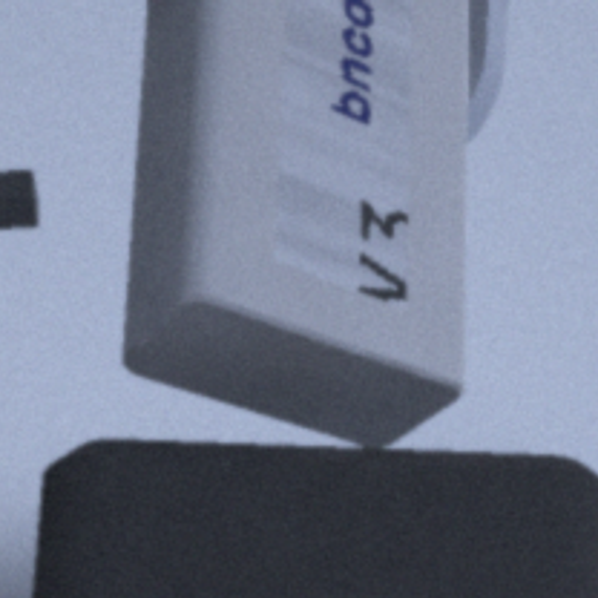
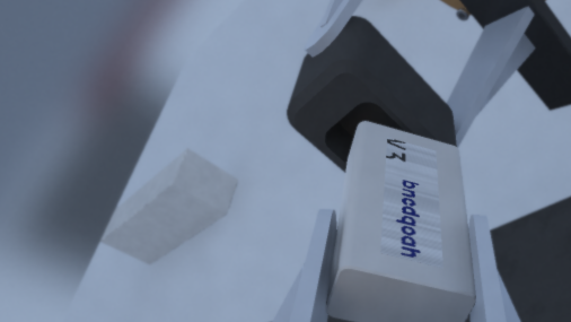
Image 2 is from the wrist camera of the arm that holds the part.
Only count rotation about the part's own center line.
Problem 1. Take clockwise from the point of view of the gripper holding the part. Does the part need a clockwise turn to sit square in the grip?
no
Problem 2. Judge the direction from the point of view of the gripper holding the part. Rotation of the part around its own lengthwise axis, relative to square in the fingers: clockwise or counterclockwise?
clockwise
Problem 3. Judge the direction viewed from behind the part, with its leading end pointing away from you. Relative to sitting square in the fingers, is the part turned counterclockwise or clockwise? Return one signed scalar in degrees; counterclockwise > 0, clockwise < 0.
-15.7
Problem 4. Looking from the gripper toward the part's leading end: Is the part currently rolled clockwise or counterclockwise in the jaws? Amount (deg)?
15.7° clockwise
